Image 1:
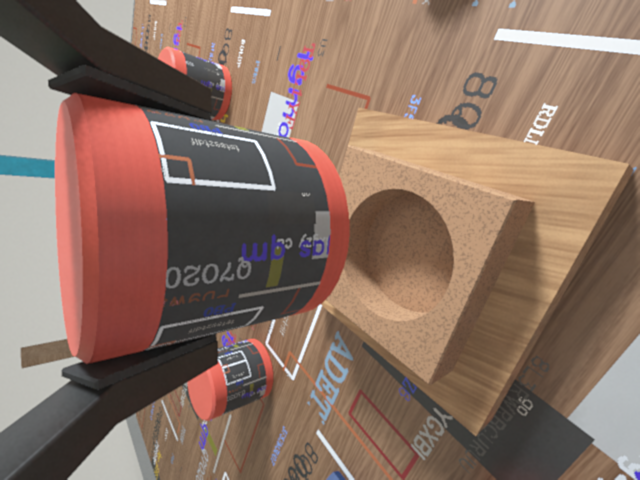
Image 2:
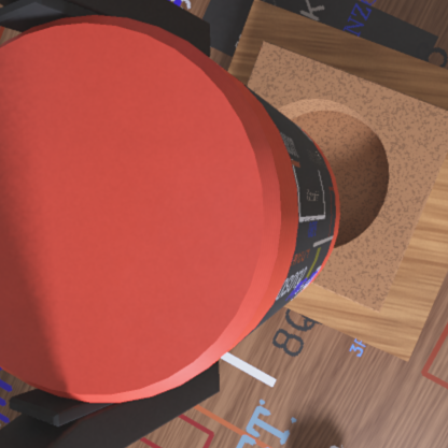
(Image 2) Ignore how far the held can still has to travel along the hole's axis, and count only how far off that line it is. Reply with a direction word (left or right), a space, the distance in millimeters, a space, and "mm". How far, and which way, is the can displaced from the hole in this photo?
left 6.3 mm
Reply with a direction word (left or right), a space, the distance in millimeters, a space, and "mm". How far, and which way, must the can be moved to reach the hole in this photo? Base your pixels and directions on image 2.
right 6.3 mm
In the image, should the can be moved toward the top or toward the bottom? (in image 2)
Top
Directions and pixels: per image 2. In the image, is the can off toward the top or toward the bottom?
Bottom
